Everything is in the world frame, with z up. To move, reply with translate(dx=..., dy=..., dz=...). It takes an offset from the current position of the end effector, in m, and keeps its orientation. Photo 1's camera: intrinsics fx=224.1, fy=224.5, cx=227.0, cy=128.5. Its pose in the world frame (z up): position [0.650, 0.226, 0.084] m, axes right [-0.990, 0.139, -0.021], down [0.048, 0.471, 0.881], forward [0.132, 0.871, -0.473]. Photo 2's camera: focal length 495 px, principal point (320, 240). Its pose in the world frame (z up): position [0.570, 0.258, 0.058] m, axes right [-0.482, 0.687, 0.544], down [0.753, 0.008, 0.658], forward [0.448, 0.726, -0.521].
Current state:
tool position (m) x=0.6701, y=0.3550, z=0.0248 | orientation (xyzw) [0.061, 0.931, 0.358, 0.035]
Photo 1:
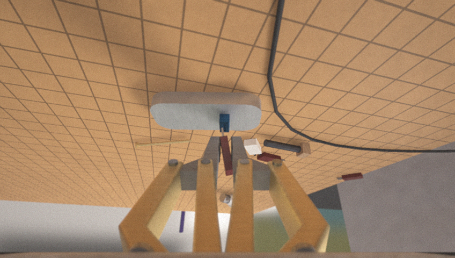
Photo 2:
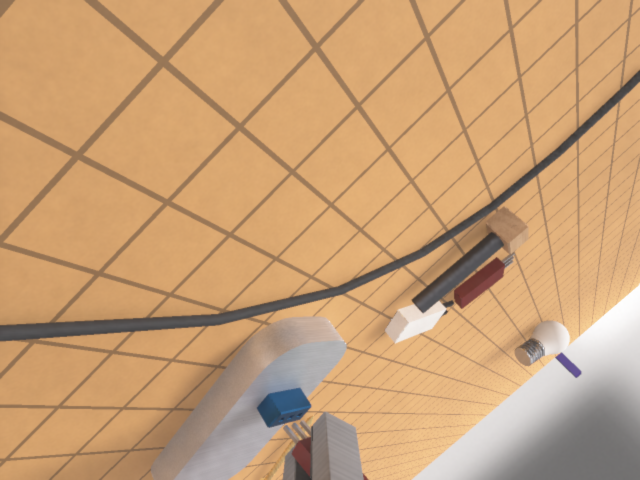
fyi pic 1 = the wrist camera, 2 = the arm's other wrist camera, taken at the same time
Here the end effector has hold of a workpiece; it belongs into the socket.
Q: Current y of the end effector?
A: 0.3550 m
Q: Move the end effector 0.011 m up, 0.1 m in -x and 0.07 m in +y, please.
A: translate(dx=-0.1000, dy=0.0700, dz=0.0110)
